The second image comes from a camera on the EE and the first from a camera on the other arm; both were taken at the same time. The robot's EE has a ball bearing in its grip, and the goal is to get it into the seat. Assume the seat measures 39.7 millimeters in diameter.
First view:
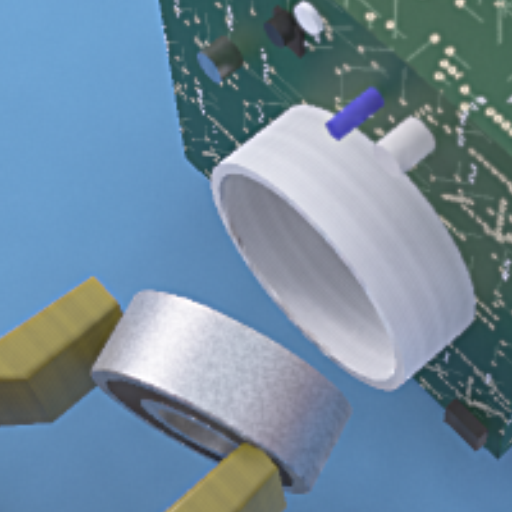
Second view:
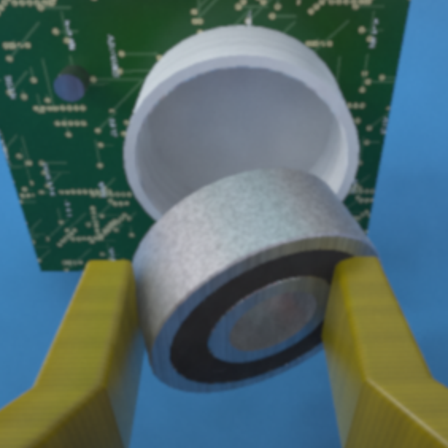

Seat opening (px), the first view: x=305, y=278
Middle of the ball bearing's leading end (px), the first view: x=242, y=356
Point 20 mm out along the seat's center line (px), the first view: x=208, y=358
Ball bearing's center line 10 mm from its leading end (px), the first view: x=212, y=410
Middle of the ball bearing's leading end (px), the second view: x=241, y=252
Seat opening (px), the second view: x=241, y=164
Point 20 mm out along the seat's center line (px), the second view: x=244, y=238
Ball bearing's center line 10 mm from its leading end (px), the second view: x=263, y=299
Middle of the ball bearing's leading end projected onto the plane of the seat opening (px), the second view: x=240, y=204
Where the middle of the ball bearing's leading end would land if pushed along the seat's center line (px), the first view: x=305, y=304
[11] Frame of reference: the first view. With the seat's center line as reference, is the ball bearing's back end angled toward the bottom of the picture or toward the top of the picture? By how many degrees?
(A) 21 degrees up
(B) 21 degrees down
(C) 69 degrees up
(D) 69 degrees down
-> B
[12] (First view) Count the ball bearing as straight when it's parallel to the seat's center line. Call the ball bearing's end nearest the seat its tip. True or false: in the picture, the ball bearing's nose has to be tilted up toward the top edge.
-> False
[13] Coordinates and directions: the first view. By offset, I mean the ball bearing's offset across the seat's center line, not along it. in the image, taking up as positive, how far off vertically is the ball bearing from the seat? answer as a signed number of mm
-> -3.2 mm
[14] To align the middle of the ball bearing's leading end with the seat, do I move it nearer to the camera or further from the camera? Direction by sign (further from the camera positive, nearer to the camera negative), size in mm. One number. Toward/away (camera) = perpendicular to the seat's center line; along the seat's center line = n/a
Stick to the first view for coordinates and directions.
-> -9.1
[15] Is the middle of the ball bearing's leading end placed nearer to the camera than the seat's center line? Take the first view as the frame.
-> No
